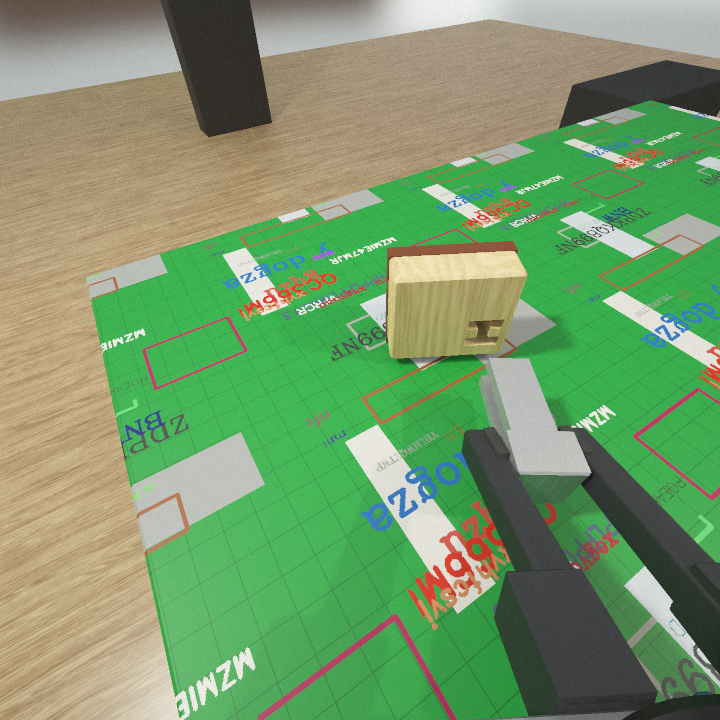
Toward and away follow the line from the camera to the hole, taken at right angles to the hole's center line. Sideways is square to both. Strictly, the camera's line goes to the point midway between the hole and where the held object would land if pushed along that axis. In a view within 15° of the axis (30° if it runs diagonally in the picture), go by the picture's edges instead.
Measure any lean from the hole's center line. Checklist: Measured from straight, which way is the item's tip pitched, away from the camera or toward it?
The tip is pitched 2° away from the camera.
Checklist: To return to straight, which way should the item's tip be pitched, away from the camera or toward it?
The tip should be pitched 2° toward the camera.
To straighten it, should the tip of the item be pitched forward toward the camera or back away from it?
The tip should be pitched forward toward the camera.
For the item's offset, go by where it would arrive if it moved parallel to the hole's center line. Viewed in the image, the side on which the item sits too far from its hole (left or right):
Right
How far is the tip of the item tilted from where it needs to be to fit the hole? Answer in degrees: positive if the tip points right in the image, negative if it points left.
+2°
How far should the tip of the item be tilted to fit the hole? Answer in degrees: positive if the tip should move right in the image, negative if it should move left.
-2°
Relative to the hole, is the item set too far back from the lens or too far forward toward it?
Too far forward toward the lens, 6 mm.
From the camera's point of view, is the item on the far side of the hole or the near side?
The near side
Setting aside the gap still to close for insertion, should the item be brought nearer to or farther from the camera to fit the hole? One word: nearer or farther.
farther
